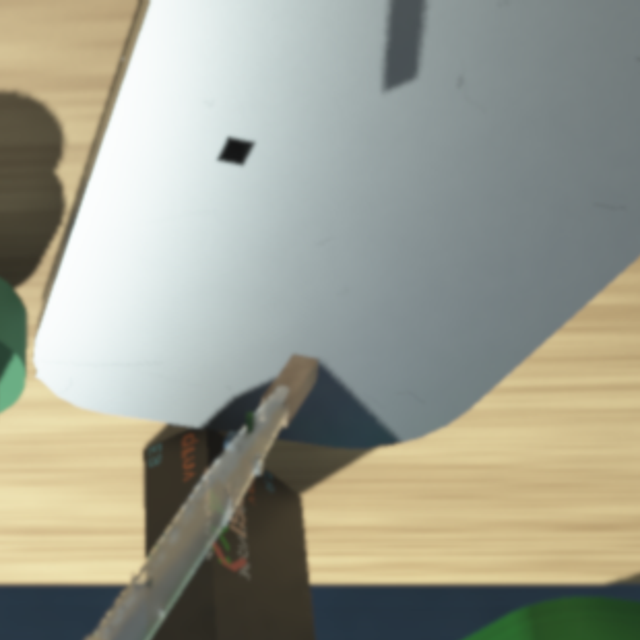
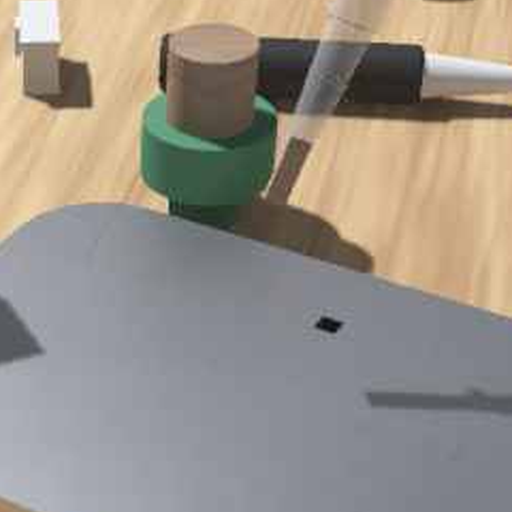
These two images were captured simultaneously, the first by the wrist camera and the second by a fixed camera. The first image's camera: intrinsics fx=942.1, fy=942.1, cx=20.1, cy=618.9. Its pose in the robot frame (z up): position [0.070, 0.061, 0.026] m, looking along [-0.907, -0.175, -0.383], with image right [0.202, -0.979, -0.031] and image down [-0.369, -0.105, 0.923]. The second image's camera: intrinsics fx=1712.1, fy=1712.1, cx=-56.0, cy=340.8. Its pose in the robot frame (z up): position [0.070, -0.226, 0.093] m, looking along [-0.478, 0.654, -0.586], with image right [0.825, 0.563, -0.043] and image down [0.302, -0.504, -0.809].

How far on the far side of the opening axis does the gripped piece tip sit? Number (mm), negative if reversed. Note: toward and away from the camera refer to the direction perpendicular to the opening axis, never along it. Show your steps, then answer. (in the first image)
The first image: leading end at (304, 366), opening at (235, 151)
The second image: leading end at (273, 202), opening at (328, 324)
Let g be the gap along the axis, d the offset away from the first image's camera, and s the offset to the right in the first image
s ≈ 6.6 mm
In the first image it looks 28.6 mm out along the axis: 0.67 g + 0.74 d - 0.02 s = 28.6
In the second image it looks 19.3 mm out along the axis: 0.82 g - 0.08 d - 0.57 s = 19.3
Solving: g = 29.3 mm, d = 12.3 mm
Answer: 12.3

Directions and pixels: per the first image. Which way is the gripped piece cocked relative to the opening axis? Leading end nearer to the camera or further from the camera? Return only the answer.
further

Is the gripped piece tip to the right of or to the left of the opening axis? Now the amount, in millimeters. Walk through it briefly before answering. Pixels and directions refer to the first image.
Leading end at (304, 366), opening at (235, 151)
Gap along the axis ≈ 29.4 mm
Pushed straight in, it lands at (288, 207)
Its miss has a component of 47.7 px to the right
Scale that way ≈ 7.19 px/mm
Offset = 47.7 / 7.19 = 6.6 mm
Answer: right, 6.6 mm

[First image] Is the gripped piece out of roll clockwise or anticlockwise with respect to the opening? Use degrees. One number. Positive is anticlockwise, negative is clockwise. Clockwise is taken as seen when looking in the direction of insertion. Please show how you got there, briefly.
Across its leading end, its midline runs from (292, 364) to (317, 369)
Matched to the opening, that would run from (293, 359) to (316, 374)
So it's rolled about 25° anticlockwise
Answer: 25
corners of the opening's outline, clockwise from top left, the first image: (228, 137), (254, 142), (243, 165), (217, 159)
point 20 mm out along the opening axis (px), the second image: (339, 230)
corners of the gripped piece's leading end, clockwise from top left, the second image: (262, 197), (282, 205), (284, 208), (264, 199)
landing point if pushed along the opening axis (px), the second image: (261, 345)

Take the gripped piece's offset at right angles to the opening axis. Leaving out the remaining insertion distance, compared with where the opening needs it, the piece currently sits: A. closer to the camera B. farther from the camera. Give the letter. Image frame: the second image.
A

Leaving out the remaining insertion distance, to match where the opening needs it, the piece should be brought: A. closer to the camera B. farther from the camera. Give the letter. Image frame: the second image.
B
